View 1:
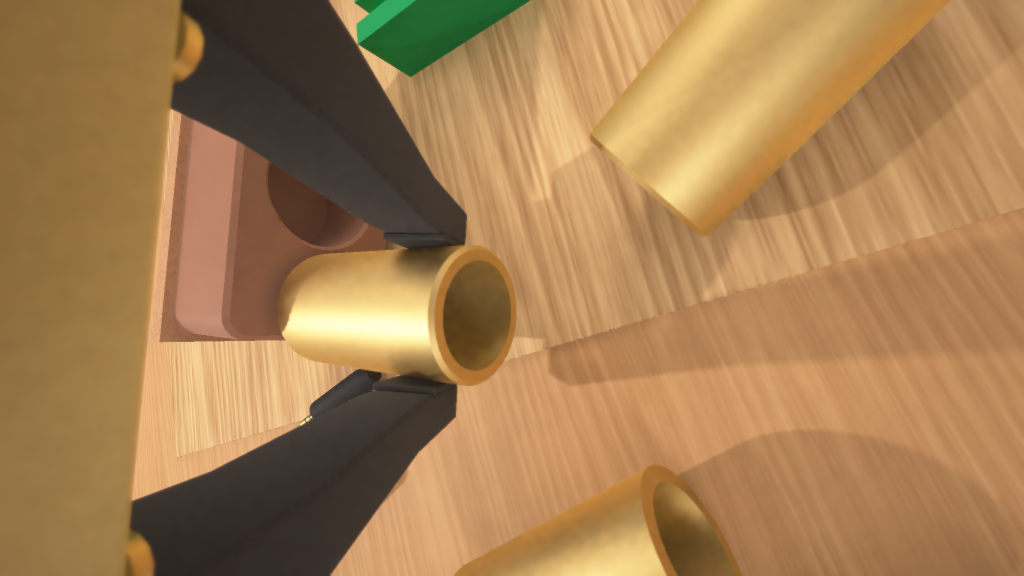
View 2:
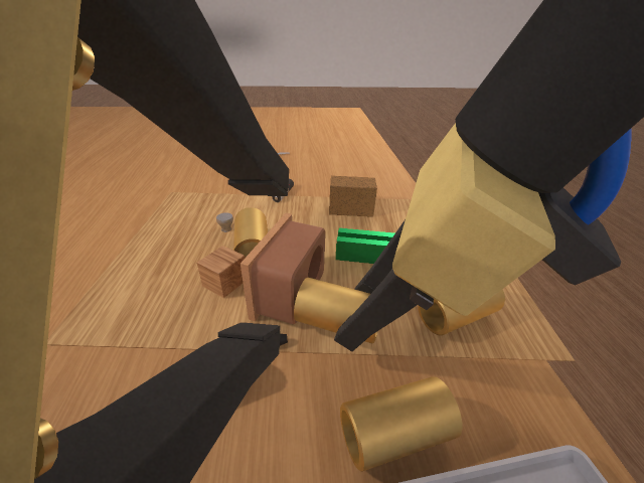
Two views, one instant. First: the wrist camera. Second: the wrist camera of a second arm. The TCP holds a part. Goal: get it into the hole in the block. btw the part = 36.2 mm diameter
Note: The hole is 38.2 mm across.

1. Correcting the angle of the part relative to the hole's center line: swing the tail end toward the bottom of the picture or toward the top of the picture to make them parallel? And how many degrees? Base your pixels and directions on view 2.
0 degrees
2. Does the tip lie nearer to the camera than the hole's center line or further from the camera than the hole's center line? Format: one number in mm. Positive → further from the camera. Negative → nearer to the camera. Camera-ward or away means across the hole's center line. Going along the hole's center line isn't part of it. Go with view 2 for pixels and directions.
-26.8
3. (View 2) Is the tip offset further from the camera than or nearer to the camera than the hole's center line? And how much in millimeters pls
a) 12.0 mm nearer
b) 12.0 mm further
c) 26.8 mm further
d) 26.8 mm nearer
d
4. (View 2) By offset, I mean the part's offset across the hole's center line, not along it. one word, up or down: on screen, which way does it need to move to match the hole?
up
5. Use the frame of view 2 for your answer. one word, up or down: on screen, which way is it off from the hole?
down
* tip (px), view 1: x=330, y=308
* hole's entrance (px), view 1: x=325, y=190
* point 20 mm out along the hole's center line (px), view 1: x=364, y=183
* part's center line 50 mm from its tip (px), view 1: x=441, y=313
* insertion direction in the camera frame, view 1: [-0.83, 0.00, 0.56]
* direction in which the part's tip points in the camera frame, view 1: [-0.83, 0.00, 0.56]
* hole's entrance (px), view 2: x=315, y=266
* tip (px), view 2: x=302, y=299
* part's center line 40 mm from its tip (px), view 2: x=349, y=312
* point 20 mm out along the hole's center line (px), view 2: x=336, y=271
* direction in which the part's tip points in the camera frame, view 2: [-0.94, -0.21, 0.26]
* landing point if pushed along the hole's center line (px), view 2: x=298, y=297
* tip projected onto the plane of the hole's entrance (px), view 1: x=324, y=307
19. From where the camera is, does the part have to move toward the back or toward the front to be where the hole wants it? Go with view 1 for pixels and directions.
back
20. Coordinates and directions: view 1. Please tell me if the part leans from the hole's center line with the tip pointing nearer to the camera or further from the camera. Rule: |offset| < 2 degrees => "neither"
neither
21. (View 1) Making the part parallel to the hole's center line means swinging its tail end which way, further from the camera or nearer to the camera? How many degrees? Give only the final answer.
0 degrees
